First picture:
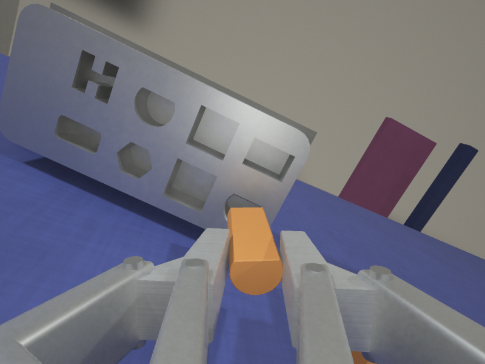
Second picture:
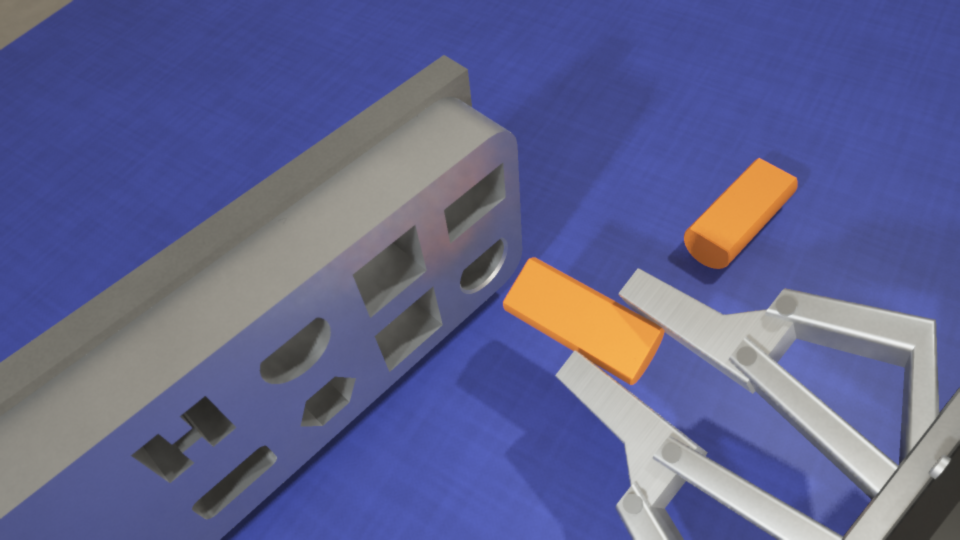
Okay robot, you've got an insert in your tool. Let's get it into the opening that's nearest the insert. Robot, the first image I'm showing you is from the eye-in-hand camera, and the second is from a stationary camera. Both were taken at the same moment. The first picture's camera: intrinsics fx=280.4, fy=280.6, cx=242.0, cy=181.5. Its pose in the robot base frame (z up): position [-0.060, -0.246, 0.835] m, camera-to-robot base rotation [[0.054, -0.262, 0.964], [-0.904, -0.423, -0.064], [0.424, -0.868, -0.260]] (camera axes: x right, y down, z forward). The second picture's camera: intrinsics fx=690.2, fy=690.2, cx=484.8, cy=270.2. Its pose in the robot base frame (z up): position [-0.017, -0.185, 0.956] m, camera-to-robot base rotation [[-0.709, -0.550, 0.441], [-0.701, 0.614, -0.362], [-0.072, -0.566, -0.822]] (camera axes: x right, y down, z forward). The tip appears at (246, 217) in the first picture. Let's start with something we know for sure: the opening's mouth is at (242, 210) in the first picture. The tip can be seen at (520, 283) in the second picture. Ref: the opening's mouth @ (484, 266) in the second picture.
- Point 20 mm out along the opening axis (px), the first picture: (240, 227)
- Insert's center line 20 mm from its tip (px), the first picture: (250, 239)
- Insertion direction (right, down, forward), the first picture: [0.05, -0.26, 0.96]
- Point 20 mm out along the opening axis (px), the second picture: (533, 303)
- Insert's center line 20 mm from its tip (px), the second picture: (578, 317)
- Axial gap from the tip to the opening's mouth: 14 mm
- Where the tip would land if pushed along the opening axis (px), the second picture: (486, 258)
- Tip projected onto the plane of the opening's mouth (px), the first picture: (247, 206)
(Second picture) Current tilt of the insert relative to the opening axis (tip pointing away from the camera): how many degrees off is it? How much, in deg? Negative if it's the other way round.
-3
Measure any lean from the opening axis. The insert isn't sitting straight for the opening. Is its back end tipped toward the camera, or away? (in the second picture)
Away
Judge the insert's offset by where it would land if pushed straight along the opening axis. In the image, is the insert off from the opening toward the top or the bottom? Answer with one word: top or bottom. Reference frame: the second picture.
top
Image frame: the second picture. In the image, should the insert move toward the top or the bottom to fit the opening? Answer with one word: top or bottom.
bottom
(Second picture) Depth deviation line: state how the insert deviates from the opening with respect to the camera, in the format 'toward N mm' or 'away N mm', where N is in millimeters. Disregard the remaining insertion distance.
toward 2 mm
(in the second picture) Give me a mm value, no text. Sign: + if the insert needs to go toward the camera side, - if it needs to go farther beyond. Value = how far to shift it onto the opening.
-2
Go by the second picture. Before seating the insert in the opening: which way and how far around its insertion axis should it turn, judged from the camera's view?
clockwise 24°
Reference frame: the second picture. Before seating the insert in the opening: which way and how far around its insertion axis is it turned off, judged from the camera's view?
counterclockwise 24°
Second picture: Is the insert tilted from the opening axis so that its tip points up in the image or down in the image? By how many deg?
7° down
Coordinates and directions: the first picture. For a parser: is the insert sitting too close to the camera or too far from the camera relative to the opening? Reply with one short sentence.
It is too close to the camera.
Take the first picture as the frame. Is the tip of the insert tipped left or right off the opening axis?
Left
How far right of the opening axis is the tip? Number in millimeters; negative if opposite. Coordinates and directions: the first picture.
+2
